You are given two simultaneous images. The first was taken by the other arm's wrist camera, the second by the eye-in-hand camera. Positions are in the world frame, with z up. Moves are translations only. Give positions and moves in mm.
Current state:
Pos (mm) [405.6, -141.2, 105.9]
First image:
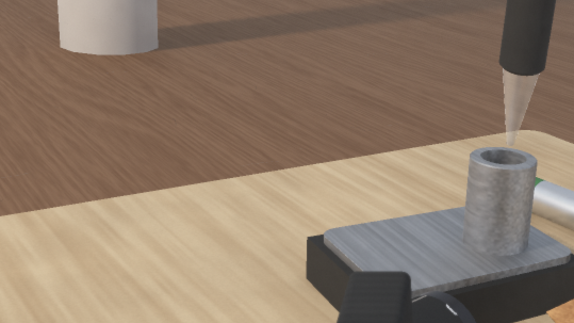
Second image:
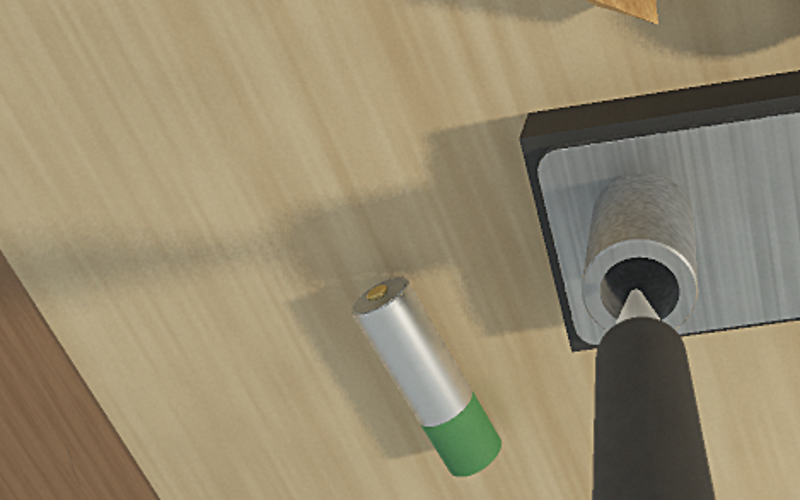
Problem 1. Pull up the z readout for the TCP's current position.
105.9 mm
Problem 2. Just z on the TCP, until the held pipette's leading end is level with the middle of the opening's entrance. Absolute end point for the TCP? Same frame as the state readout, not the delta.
[405.6, -141.2, 100.9]
